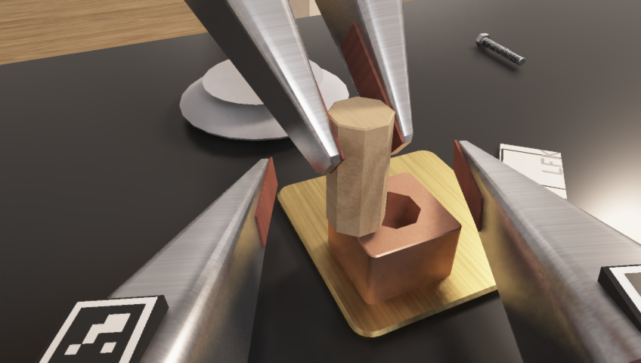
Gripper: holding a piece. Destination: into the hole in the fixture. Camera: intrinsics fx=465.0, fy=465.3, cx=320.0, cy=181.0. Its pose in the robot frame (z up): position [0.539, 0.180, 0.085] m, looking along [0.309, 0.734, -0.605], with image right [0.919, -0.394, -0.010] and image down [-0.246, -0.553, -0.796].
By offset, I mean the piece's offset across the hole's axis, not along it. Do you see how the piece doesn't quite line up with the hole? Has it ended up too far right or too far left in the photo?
It's ended up too far left.
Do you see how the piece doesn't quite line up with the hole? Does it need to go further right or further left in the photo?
It needs to go further right.
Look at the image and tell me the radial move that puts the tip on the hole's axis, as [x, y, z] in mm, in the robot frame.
[12.1, 0.2, 0.0]
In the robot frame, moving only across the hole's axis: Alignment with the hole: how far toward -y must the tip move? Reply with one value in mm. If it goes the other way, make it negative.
-0.2
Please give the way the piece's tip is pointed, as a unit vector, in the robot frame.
[0.00, 0.00, -1.00]
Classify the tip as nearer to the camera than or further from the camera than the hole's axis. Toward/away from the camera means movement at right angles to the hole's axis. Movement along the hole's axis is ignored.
Nearer
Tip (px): [355, 217]
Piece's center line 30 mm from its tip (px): [360, 124]
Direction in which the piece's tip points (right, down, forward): [0.01, 0.80, 0.60]
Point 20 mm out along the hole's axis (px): [398, 152]
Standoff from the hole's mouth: 1.2 mm
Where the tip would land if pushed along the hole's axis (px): [355, 221]
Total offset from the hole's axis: 12.1 mm
